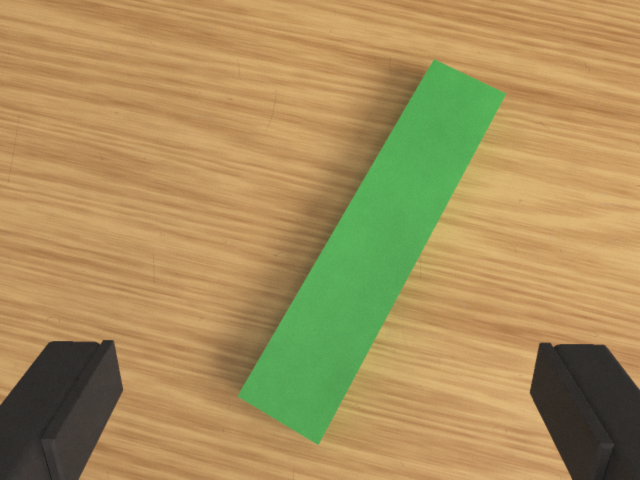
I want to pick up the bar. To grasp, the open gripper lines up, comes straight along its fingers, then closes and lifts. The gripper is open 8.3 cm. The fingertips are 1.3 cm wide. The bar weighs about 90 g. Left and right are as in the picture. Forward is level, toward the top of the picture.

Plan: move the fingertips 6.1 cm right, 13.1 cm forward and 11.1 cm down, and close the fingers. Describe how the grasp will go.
It slips out of the fingers as they lift.
